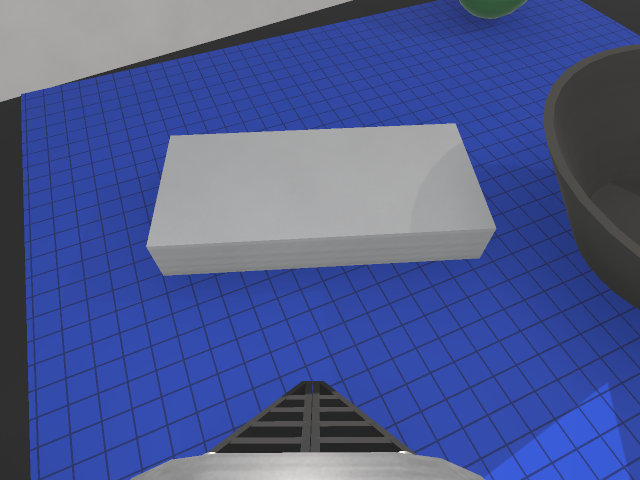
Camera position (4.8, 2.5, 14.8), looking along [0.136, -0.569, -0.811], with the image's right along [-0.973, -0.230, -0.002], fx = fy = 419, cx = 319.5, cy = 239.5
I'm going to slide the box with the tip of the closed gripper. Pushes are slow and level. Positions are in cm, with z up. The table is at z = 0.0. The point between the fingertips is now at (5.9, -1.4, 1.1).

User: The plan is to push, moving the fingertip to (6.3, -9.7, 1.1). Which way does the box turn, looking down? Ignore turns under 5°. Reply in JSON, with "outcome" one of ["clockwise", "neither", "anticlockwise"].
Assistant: {"outcome": "anticlockwise"}
